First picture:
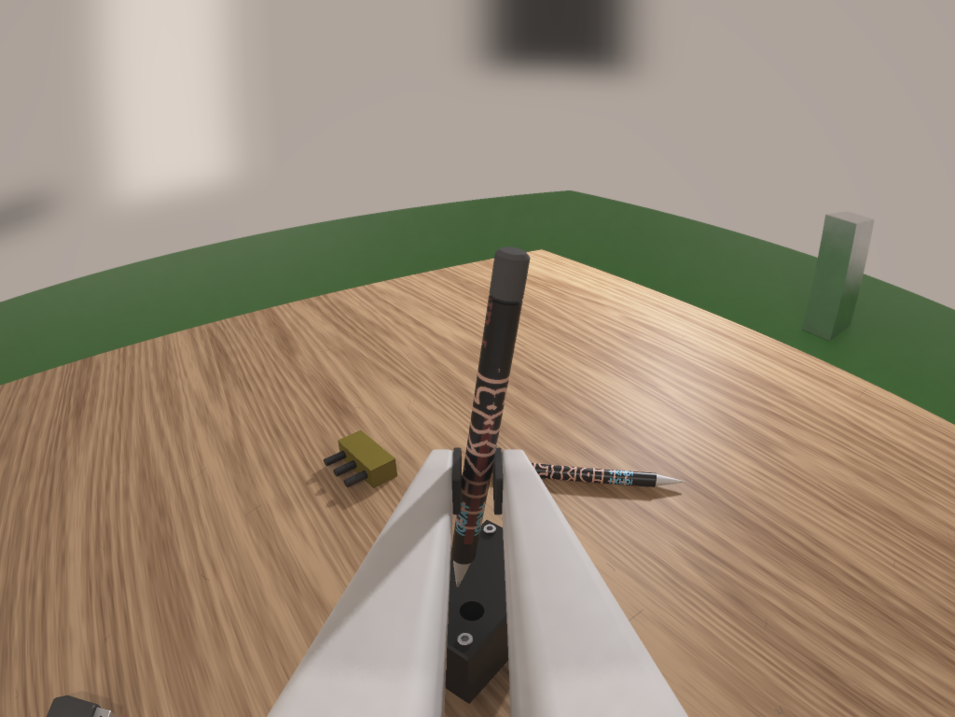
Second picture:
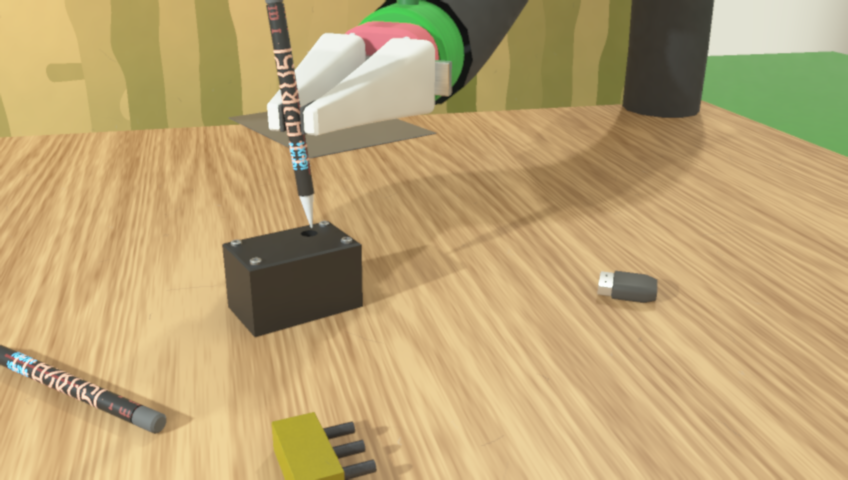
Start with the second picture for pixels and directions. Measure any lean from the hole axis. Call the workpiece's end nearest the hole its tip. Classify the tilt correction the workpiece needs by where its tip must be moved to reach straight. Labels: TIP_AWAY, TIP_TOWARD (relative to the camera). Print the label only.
TIP_AWAY
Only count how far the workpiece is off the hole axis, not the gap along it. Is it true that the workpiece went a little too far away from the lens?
No
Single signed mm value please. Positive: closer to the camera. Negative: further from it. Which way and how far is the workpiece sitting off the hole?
7.9
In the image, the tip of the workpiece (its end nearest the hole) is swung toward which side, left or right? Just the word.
right
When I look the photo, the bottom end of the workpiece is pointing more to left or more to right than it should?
right
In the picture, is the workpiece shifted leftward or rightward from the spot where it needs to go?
It's shifted rightward.
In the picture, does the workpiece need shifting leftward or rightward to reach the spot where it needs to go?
It needs shifting leftward.
